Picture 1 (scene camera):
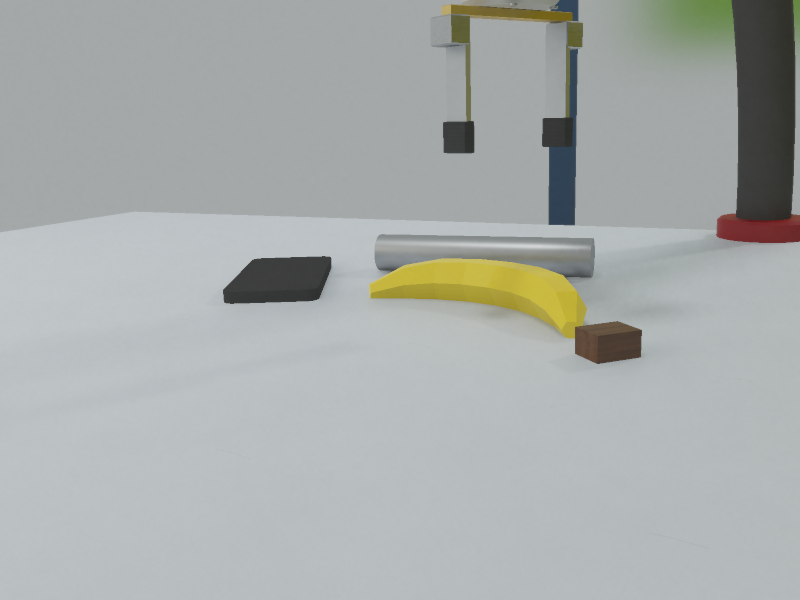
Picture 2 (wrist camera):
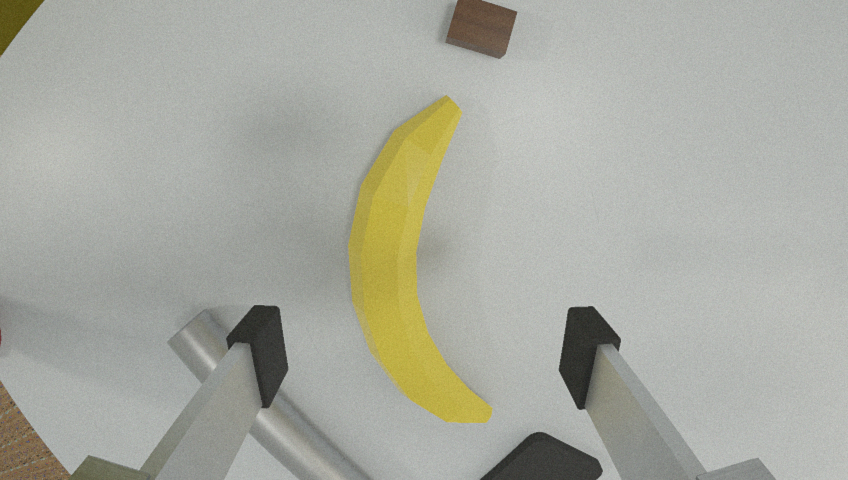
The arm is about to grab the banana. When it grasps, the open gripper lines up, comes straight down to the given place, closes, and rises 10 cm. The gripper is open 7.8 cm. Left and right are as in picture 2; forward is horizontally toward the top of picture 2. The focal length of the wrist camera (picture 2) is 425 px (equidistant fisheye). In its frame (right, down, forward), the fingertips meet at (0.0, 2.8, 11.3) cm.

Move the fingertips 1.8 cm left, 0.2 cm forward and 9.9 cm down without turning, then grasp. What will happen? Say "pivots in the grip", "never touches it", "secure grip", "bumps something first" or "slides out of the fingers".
secure grip

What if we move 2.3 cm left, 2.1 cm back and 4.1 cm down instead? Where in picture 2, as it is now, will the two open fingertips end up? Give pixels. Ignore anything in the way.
(267, 334) and (466, 339)

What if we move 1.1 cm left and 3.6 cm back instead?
(270, 433) and (512, 439)

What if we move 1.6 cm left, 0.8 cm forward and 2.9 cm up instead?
(182, 365) and (536, 378)

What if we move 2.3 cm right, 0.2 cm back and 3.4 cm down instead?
(377, 298) and (592, 296)
